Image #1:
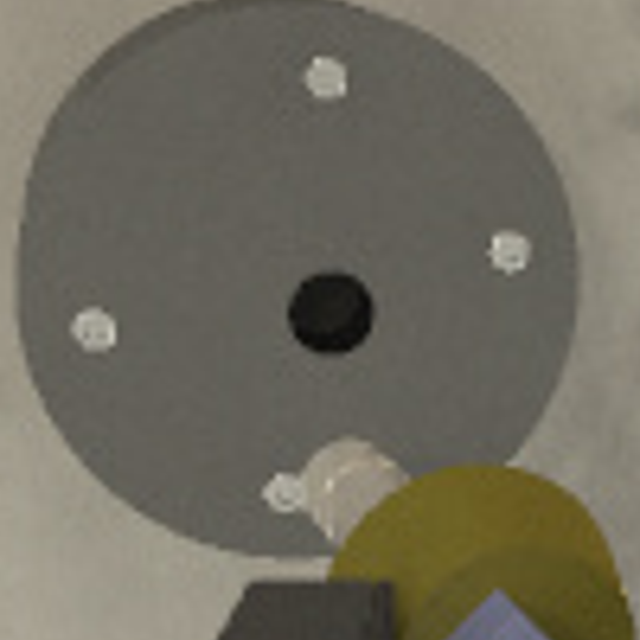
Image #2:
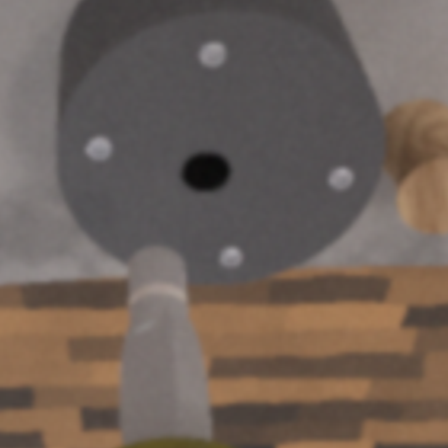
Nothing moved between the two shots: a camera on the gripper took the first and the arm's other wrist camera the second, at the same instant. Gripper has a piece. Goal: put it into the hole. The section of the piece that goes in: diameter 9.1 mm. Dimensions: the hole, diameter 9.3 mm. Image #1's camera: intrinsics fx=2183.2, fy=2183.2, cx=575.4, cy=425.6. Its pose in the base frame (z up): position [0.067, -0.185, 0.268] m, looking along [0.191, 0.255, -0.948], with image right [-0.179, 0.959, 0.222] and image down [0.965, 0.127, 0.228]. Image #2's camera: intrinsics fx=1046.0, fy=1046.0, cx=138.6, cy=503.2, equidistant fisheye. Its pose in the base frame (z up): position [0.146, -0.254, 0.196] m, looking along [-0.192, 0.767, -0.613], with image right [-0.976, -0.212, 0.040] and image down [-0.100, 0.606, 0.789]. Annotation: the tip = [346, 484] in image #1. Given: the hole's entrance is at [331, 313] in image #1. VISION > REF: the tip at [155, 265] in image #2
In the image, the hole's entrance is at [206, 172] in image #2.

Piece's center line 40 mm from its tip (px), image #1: [464, 609]
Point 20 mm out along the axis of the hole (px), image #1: [355, 349]
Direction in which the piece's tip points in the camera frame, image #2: [-0.04, -0.85, 0.52]
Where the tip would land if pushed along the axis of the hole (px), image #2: [146, 160]
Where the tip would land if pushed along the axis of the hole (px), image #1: [311, 413]

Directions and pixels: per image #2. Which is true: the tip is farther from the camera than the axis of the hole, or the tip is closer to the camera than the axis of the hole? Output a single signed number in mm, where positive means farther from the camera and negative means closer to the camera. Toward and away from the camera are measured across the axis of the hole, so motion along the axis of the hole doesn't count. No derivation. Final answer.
-4.1

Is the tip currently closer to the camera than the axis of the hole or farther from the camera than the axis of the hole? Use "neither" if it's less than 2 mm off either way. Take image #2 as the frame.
Closer

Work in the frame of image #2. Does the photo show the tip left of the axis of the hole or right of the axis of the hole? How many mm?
Left, 10.4 mm

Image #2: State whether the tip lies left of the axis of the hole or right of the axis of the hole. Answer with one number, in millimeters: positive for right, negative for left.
-10.4

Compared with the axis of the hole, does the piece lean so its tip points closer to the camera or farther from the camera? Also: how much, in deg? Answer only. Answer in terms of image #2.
Closer, 6°

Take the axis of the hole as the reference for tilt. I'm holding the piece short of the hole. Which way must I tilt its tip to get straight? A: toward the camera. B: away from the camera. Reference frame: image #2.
B

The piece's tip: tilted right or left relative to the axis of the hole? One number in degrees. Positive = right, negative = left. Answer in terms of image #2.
1

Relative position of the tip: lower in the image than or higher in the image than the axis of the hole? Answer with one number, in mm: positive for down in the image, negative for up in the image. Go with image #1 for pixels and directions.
10.9

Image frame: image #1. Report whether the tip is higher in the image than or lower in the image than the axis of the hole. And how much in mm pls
Lower, 10.9 mm
